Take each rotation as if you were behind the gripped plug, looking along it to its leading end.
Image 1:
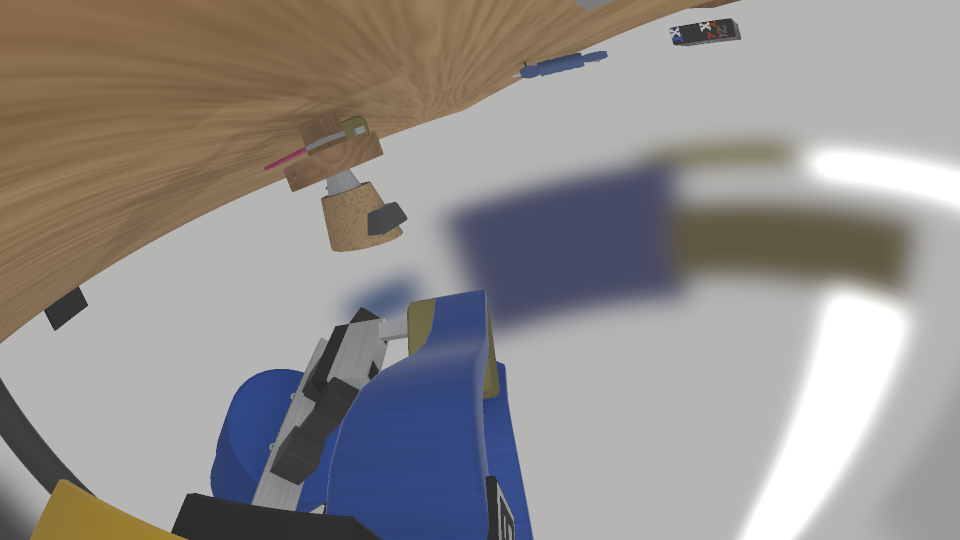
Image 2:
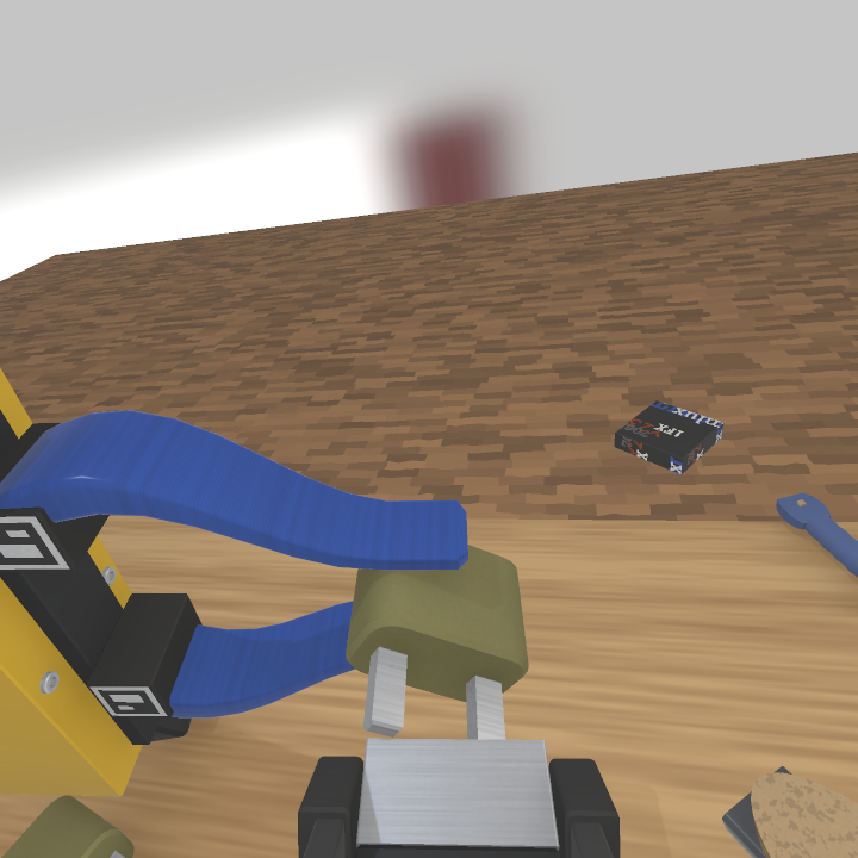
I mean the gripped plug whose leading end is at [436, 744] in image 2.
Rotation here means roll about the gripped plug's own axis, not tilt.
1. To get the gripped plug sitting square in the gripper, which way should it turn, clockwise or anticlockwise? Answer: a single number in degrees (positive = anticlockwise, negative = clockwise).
-29
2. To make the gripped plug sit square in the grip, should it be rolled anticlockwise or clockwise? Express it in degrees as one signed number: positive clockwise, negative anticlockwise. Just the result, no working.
29
